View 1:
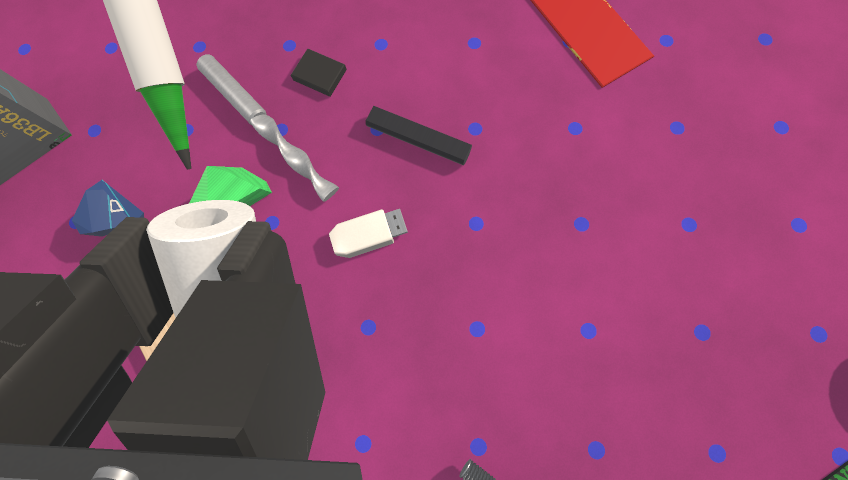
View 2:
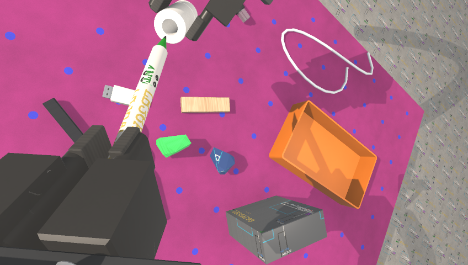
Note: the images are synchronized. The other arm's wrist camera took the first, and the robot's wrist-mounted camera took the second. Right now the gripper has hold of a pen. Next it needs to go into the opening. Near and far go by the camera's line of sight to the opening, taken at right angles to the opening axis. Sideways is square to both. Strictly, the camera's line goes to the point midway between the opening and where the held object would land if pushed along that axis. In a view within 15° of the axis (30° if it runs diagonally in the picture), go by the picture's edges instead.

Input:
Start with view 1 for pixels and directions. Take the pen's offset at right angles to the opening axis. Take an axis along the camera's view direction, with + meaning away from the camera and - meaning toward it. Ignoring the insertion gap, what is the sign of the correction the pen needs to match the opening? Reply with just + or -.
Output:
-
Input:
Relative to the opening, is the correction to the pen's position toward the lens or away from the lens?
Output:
Toward the lens
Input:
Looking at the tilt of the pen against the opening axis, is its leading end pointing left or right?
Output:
Right
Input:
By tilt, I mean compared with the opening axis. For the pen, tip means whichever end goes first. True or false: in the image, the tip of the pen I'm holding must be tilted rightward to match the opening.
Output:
False
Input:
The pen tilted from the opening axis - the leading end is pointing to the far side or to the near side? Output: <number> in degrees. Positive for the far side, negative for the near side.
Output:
-16
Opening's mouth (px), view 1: (202, 217)
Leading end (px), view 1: (189, 169)
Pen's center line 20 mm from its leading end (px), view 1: (156, 76)
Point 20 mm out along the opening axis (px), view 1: (179, 130)
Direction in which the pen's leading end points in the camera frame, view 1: [0.19, 0.94, 0.28]
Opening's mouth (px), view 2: (169, 27)
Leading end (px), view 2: (165, 36)
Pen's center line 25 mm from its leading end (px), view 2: (157, 58)
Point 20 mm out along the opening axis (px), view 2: (160, 34)
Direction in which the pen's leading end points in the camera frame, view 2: [0.03, -0.80, 0.60]
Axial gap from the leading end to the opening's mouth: 10.6 mm
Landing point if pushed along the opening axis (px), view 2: (170, 32)
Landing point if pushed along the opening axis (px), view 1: (200, 212)
